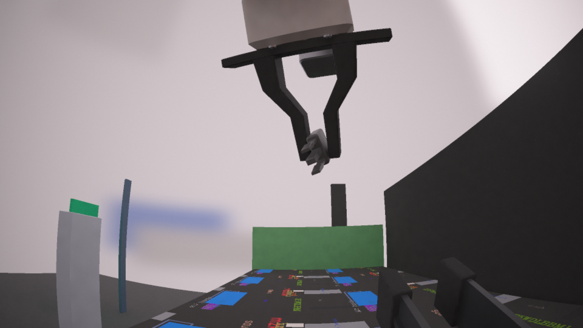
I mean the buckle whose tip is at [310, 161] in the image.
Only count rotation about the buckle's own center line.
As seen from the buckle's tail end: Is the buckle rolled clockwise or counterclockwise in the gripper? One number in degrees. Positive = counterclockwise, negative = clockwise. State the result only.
-17
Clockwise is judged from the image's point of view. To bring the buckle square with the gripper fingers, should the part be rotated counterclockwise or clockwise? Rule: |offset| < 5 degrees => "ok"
Clockwise
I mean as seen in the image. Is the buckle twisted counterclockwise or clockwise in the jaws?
Counterclockwise
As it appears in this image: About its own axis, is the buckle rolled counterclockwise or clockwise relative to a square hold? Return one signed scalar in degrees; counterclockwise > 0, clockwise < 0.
17
